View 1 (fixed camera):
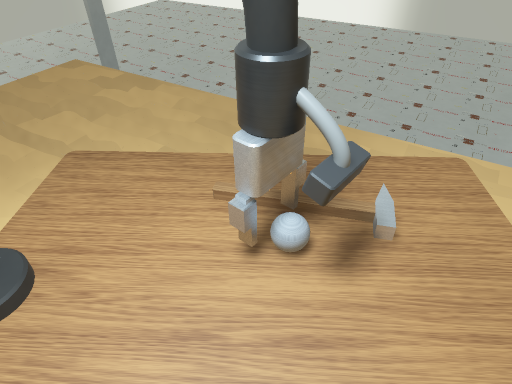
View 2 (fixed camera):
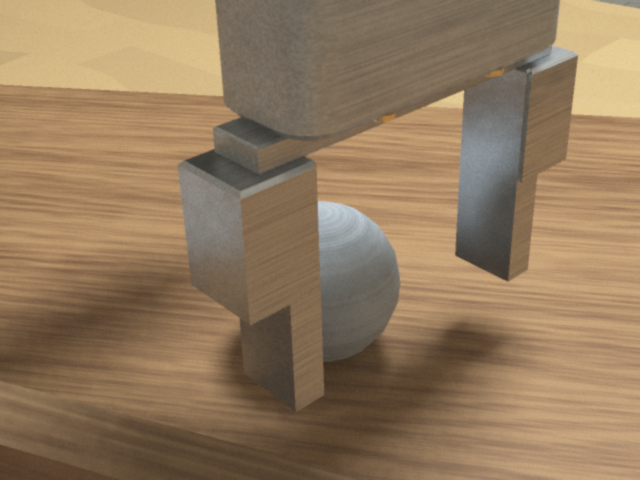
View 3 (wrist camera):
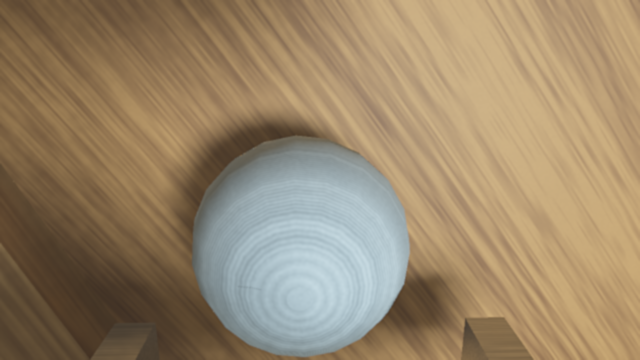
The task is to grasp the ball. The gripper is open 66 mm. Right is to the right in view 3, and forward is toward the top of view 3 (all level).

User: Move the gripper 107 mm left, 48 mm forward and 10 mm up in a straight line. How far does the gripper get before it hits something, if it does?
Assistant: About 18 mm
